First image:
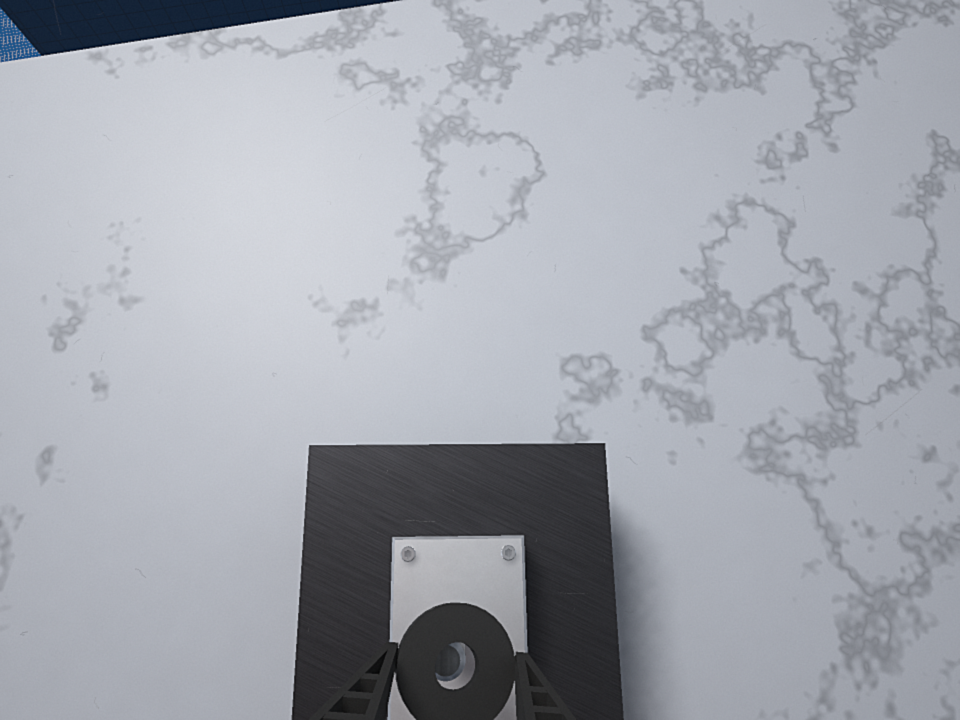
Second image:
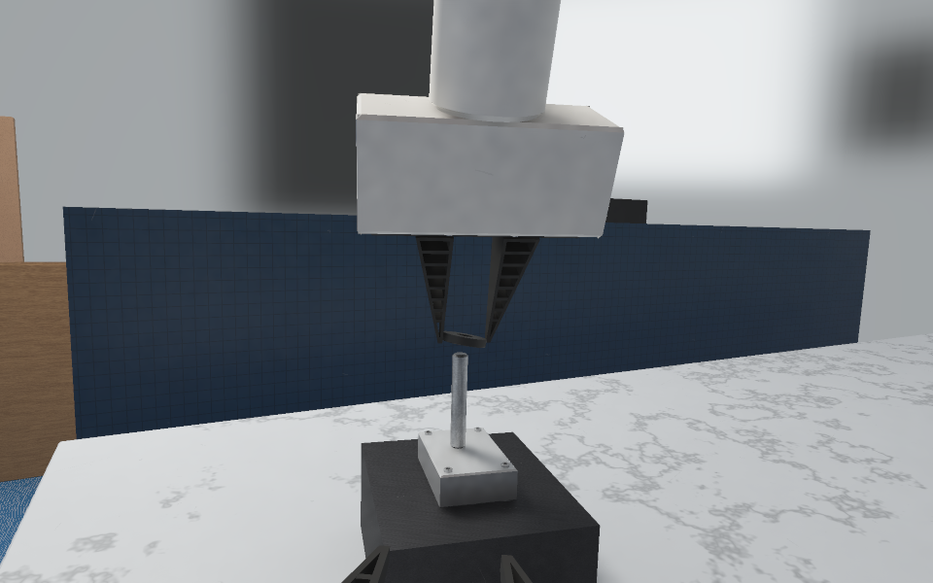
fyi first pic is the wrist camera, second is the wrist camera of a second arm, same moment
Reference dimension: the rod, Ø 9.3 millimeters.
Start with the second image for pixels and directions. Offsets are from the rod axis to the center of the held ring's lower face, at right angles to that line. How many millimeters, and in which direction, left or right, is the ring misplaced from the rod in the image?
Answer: 1.8 mm, right
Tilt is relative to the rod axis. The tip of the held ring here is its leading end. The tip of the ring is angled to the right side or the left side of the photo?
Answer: It is angled to the left side.
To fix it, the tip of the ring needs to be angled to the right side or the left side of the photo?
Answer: It needs to be angled to the right side.
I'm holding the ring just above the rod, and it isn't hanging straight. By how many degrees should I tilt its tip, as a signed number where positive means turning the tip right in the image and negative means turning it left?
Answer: 9°
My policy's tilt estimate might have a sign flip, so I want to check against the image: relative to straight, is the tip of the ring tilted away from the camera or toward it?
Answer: The tip is tilted toward the camera.
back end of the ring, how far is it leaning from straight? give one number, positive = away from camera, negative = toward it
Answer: +6°
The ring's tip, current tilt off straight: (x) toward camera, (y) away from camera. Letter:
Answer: x
